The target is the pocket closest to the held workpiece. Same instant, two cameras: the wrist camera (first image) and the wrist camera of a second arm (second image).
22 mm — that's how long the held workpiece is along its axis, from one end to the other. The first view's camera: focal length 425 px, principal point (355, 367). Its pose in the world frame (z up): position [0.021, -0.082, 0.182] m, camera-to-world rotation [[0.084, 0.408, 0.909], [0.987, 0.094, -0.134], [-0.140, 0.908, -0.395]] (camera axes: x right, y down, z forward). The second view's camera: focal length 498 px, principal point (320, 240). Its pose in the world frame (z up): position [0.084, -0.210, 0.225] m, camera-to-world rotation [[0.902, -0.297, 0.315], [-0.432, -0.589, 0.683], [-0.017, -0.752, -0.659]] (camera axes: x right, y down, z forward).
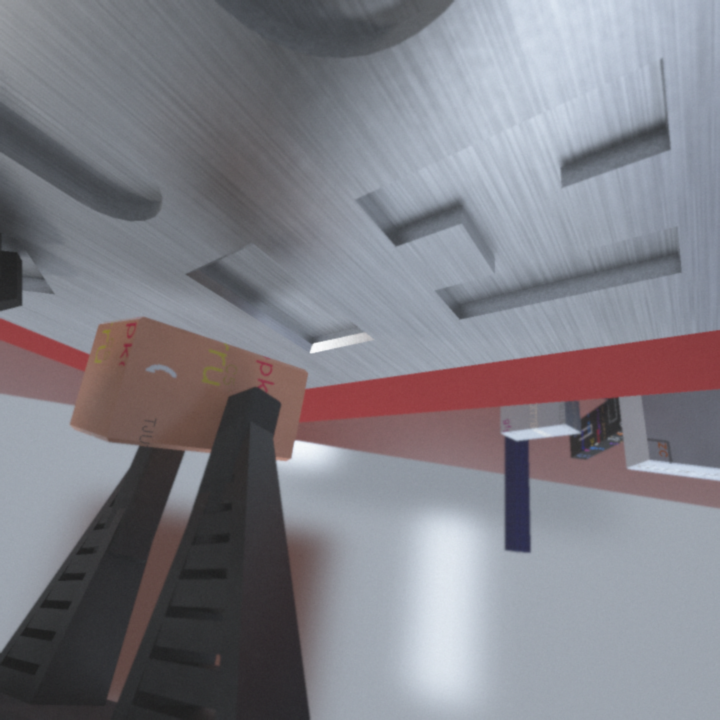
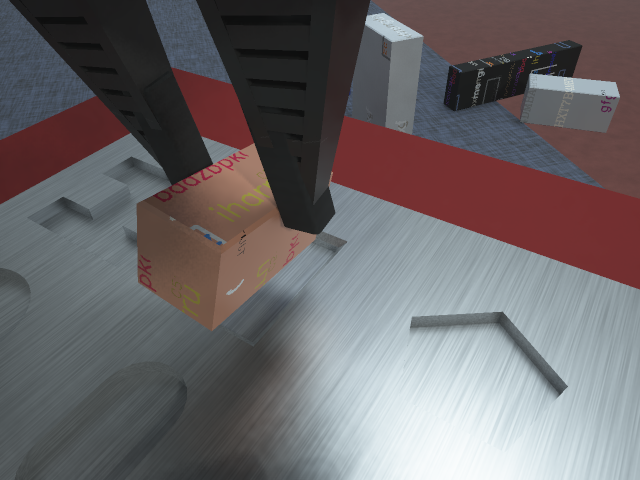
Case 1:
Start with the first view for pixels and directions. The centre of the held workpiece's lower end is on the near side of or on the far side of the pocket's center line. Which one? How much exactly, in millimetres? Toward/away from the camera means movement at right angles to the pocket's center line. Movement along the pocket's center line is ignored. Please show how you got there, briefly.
The first view: leading end at (213, 347), pocket at (287, 309)
The second view: leading end at (235, 261), pocket at (269, 271)
Let g be the gap along the axis, d the offset away from the first view's camera, and s the offset to the right in the first view
s ≈ -14.0 mm
In the first view it looks 12.1 mm out along the axis: 0.87 g + 0.48 d + 0.03 s = 12.1
In the second view it looks -7.5 mm across the axis (right is positive): 0.99 d + 0.13 s = -7.5
Solving: g = 17.6 mm, d = -5.7 mm
Answer: 5.7 mm to the near side

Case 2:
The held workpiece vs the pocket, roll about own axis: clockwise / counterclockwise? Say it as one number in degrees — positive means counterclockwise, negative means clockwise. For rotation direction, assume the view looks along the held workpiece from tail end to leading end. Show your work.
Across its leading end, its midline runs from (122, 319) to (280, 368)
Matched to the pocket, that would run from (124, 319) to (278, 368)
So it's rolled about 2° counterclockwise
Answer: 2

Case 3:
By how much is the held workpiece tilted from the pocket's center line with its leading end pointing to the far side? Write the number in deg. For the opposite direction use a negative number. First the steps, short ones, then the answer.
If it were straight, the held workpiece would be seen about 68° from end-on
It's seen about 81° from end-on
Its tail end leans 81 - 68 = 13° to the far side, so its leading end points to the near side
Answer: -13

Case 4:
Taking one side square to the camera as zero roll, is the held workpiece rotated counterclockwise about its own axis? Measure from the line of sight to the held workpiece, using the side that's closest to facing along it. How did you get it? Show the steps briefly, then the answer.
Across its leading end, its midline runs from (122, 319) to (280, 368)
Square to the camera, that would run from (117, 325) to (297, 366)
So it's rolled about 29° clockwise
Answer: no

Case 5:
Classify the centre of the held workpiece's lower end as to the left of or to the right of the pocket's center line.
left

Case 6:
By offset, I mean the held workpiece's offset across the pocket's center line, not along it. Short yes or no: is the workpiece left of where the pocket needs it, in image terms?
Yes
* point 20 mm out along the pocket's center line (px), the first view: (269, 381)
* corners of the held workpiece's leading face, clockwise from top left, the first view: (105, 321), (143, 316), (304, 369), (258, 367)
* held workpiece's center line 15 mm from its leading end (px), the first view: (197, 415)
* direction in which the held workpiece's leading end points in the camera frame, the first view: [0.17, -0.97, 0.17]
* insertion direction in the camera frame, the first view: [0.14, -0.91, 0.39]
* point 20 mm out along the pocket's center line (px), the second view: (262, 214)
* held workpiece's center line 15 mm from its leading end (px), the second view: (242, 209)
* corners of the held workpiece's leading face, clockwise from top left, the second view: (143, 285), (253, 210), (310, 241), (211, 329)
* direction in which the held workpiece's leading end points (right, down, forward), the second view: [-0.21, 0.76, 0.61]
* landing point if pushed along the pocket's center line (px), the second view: (244, 310)
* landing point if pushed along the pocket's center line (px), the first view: (233, 281)

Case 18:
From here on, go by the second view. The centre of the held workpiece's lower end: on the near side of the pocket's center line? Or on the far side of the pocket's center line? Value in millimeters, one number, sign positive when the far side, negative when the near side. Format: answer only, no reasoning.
-12.8

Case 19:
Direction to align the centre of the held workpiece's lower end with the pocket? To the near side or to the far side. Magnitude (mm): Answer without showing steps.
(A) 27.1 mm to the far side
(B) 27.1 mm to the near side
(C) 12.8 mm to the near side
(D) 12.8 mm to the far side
D

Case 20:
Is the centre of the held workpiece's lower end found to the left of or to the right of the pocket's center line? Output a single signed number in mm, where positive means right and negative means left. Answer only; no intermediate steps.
-8.0
